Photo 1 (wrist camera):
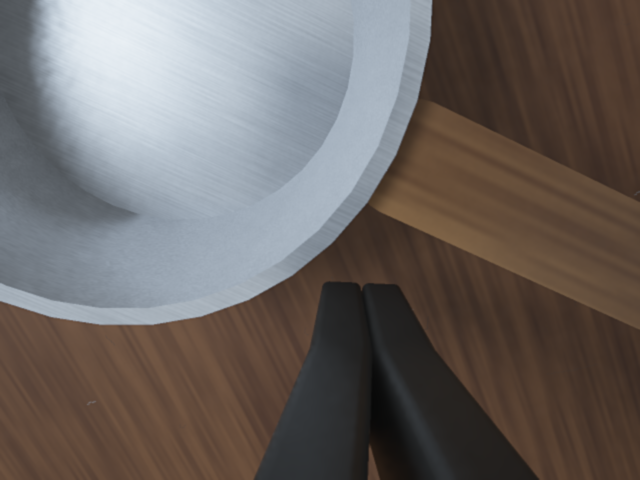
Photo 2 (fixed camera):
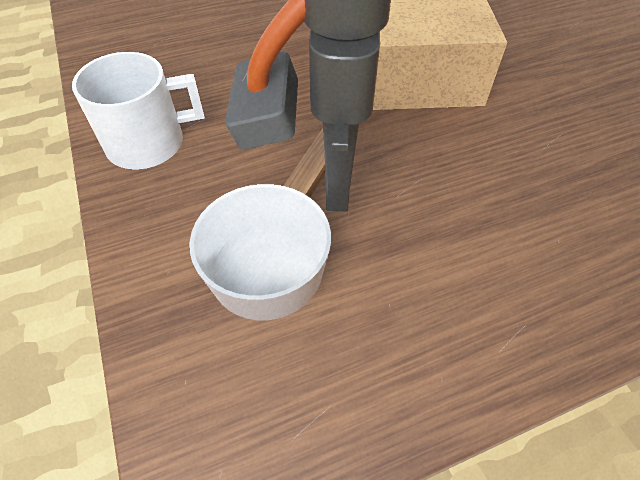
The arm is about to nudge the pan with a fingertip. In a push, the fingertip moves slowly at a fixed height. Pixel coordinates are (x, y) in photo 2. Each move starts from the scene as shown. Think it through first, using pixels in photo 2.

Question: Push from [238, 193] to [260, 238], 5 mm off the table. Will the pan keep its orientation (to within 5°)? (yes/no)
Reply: Center of mass: [269, 249]
Looking along the push, its line passes 1 mm right of the center of mass.
That leaves almost no lever to turn it.
Answer: yes

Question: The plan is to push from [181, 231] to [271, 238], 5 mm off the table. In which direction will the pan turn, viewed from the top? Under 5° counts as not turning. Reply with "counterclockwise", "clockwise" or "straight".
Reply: Center of mass: [269, 249]
Looking along the push, its line passes 22 mm left of the center of mass.
Pushing on the left turns it clockwise.
Answer: clockwise

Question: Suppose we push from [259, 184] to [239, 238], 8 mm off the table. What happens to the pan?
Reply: Center of mass: [269, 249]
Looking along the push, its line passes 32 mm right of the center of mass.
Pushing on the right turns it counterclockwise.
Answer: It slides, and turns counterclockwise by about 25° (seen from above).

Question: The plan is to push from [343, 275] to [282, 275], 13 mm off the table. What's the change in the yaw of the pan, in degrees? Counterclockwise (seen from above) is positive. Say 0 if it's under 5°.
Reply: Center of mass: [269, 249]
Looking along the push, its line passes 22 mm left of the center of mass.
Pushing on the left turns it clockwise.
Answer: -13

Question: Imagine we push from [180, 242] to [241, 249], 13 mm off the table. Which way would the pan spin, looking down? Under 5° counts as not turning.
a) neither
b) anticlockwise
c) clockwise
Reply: Center of mass: [269, 249]
Looking along the push, its line passes 1 mm left of the center of mass.
That leaves almost no lever to turn it.
Answer: a

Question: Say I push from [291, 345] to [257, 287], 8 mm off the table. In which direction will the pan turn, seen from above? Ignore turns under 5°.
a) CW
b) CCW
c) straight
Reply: Center of mass: [269, 249]
Looking along the push, its line passes 23 mm left of the center of mass.
Pushing on the left turns it clockwise.
Answer: a

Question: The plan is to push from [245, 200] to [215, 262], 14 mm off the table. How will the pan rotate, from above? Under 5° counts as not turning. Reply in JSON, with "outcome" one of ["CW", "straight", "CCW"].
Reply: Center of mass: [269, 249]
Looking along the push, its line passes 42 mm right of the center of mass.
Pushing on the right turns it counterclockwise.
Answer: {"outcome": "CCW"}

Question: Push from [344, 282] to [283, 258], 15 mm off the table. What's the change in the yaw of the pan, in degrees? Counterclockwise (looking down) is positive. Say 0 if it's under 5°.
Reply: Center of mass: [269, 249]
The line of the push goes through the center of mass.
That leaves almost no lever to turn it.
Answer: 0
